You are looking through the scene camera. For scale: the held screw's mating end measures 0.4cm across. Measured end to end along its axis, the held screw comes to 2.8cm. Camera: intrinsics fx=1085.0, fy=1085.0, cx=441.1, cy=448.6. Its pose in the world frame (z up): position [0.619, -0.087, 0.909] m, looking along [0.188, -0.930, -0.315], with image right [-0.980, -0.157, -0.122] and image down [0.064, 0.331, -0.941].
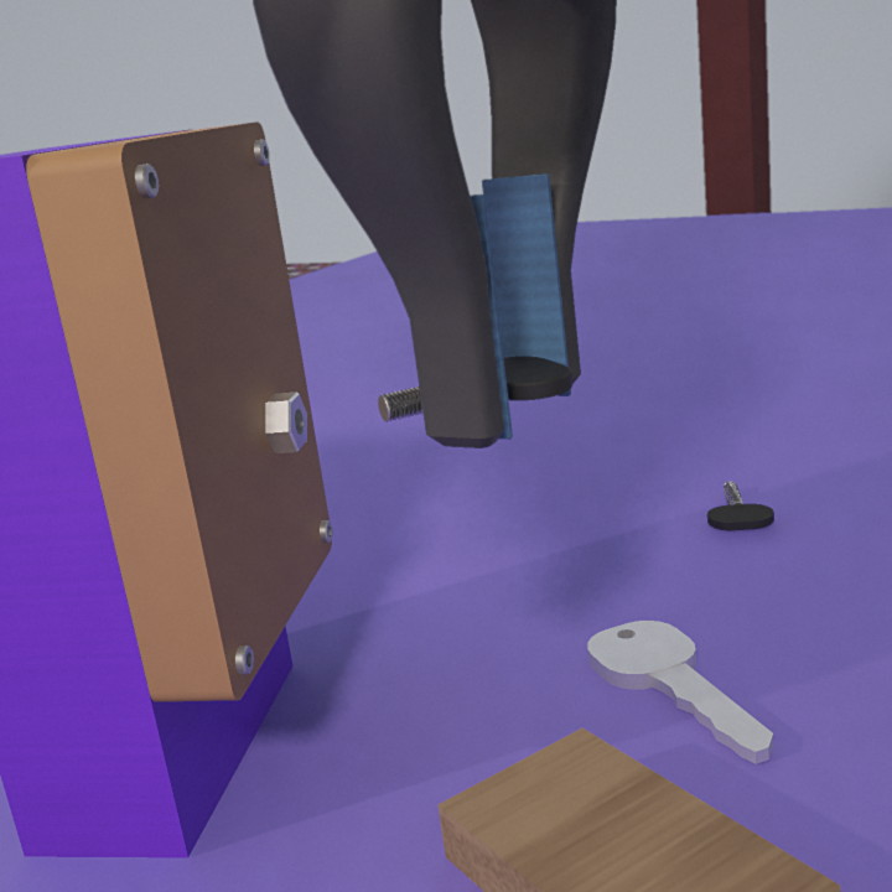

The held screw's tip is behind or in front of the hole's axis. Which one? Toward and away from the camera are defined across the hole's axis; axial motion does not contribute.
In front

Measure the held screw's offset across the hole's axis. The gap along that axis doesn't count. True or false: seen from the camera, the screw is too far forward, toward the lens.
True

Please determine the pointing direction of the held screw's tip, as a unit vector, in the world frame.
[0.83, 0.56, 0.02]

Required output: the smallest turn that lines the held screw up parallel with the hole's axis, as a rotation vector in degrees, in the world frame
[0, 1, -34]

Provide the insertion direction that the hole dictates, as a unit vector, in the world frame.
[1.00, 0.00, 0.00]

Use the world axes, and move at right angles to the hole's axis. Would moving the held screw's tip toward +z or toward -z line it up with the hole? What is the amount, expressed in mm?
14 mm -z

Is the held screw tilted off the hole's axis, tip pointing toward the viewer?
Yes

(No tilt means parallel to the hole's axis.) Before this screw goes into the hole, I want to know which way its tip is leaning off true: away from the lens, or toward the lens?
Toward the lens

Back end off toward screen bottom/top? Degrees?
Toward screen top, 8°

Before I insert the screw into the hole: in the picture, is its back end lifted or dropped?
Lifted

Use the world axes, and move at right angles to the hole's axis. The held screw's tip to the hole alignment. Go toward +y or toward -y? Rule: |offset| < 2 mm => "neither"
-y
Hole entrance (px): [299, 421]
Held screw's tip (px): [383, 408]
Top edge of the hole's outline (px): [298, 408]
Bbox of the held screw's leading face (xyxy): [377, 394, 388, 422]
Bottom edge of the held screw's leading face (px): [386, 422]
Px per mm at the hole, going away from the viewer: 1.7
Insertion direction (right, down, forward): [-0.98, 0.06, 0.19]
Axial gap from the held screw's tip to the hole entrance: 27 mm
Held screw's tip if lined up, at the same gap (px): [444, 411]
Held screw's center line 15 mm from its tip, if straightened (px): [491, 400]
